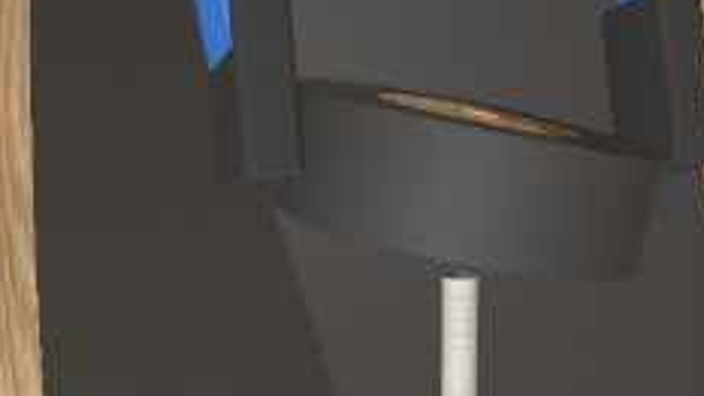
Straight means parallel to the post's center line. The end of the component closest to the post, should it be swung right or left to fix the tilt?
It should be swung right.
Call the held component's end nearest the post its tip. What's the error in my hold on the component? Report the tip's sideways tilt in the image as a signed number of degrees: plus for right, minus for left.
-11°
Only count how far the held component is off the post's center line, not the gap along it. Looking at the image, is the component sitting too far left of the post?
Yes
